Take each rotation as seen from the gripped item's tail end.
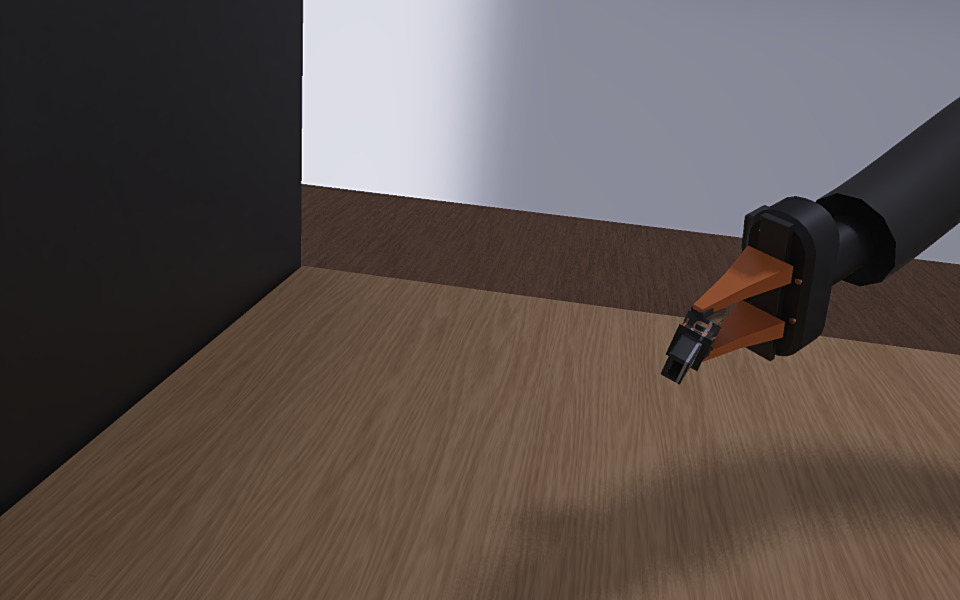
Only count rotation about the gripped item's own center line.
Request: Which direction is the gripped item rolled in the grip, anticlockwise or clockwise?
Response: Anticlockwise

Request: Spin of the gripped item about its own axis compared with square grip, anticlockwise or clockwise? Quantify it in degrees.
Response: Anticlockwise, 17 degrees
